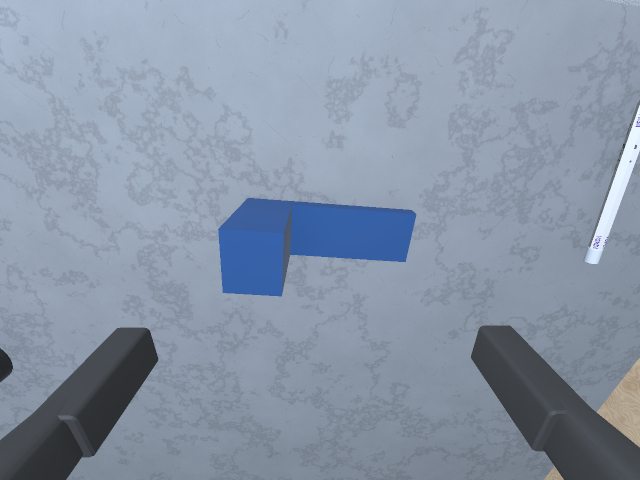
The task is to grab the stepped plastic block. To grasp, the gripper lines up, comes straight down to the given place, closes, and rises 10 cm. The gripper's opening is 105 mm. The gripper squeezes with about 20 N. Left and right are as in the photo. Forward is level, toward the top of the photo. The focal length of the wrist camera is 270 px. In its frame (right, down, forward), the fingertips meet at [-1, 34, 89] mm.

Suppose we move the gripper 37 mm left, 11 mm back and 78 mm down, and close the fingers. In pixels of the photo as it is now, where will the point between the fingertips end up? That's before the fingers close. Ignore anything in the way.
[255, 263]

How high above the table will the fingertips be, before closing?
68 mm

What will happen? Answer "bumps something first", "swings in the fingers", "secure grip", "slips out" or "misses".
secure grip
